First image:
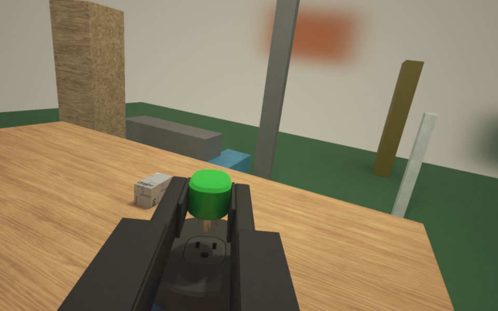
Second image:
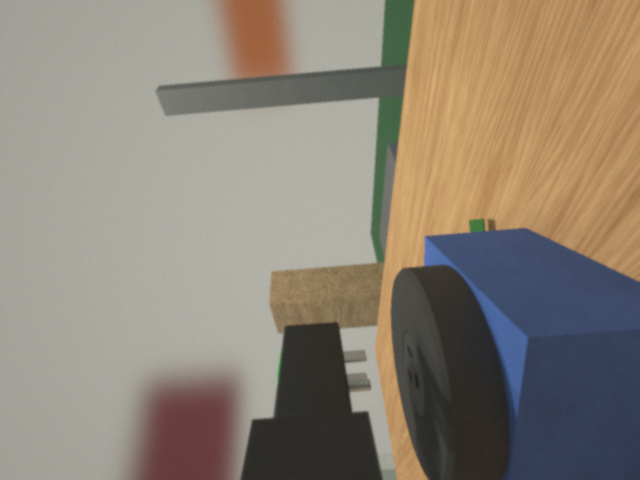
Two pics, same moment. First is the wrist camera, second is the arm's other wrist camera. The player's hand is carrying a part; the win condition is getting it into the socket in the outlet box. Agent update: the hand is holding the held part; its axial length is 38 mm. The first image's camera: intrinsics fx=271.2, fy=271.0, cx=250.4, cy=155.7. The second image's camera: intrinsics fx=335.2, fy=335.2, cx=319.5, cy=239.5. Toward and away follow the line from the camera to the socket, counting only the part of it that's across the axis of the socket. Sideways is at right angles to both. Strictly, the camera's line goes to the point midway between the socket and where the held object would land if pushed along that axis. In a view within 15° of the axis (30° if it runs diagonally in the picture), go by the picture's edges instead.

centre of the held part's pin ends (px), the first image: [207, 226]
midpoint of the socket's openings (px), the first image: [205, 249]
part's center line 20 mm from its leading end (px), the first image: [209, 201]
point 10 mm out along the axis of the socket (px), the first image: [206, 238]
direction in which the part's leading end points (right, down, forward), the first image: [-0.12, 0.94, 0.31]
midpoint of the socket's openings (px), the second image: [412, 372]
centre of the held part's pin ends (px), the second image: [368, 374]
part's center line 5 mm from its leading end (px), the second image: [356, 375]
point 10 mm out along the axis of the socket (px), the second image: [390, 373]
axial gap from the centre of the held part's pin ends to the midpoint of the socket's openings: 20 mm
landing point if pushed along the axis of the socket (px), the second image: [412, 371]
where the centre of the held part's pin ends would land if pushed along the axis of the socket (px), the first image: [205, 249]

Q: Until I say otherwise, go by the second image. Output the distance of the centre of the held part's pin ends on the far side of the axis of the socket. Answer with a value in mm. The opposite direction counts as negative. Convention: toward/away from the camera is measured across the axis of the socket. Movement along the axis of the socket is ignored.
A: 0

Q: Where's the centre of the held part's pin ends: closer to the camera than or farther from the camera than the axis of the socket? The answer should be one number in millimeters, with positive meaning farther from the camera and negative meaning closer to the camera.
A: 0

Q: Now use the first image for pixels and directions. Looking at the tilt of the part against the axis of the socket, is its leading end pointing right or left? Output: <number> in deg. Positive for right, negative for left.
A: 0.5
